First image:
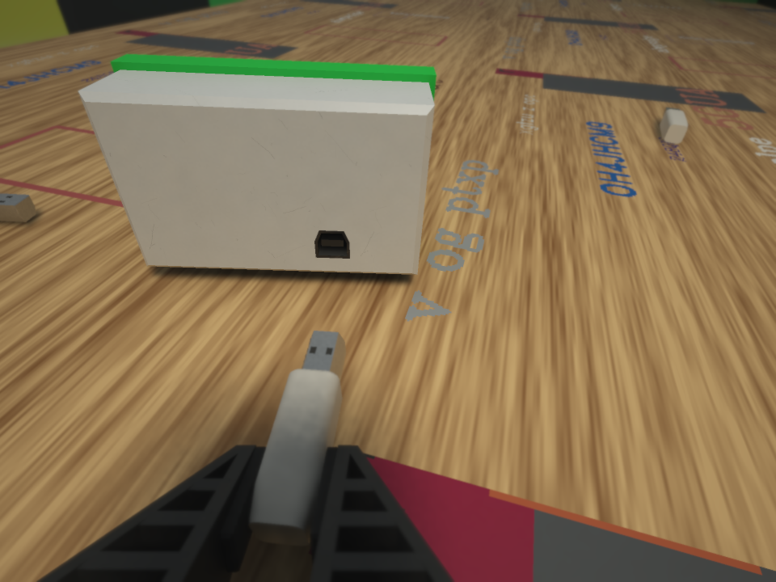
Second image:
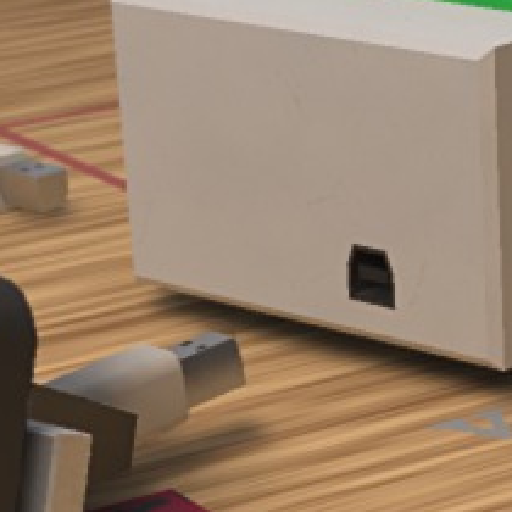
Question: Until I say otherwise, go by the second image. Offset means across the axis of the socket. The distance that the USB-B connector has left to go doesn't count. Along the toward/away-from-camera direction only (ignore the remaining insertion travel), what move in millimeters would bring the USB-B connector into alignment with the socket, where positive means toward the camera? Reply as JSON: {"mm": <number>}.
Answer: {"mm": -0.9}
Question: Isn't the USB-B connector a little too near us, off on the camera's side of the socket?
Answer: Yes
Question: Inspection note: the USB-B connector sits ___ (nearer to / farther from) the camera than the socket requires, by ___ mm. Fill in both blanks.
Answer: Nearer to, 0.9 mm
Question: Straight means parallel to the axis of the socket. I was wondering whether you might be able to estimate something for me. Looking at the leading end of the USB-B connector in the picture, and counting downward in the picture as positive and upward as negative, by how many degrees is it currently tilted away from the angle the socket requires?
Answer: -2°
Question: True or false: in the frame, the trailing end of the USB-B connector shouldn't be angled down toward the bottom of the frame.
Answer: True
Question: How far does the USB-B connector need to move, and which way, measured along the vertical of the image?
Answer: 3.9 mm toward the top
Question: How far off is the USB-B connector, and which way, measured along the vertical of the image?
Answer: 3.9 mm toward the bottom
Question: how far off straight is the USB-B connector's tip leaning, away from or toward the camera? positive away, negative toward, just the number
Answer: -6°
